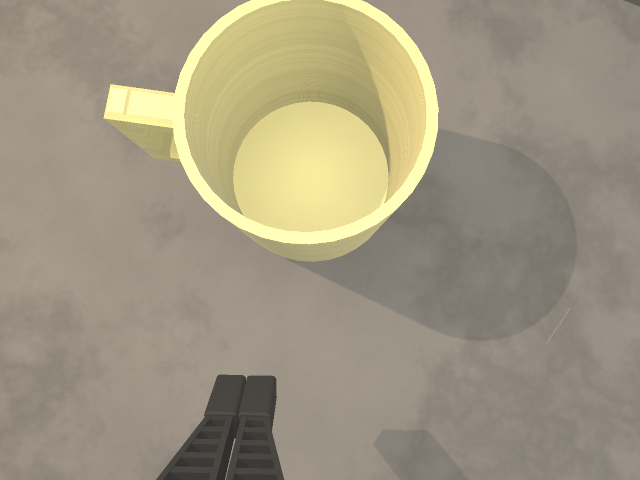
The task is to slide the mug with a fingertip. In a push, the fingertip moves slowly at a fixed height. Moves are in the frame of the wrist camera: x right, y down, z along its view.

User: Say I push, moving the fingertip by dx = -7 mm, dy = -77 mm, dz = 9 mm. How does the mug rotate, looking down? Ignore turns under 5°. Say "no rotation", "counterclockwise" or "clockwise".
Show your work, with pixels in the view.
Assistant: The push goes from (247, 386) to (230, 145).
In the view, it goes mostly up.
The center of mass is at (294, 155). Projected to the push's height, it's at (289, 126).
The push's line passes left of the center of mass.
Pushing up, left of the center of mass, turns it clockwise.
Answer: clockwise

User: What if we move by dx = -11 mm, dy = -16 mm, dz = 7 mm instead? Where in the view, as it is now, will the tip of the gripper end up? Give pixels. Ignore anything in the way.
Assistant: (218, 329)

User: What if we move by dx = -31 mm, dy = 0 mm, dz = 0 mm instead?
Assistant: (146, 386)
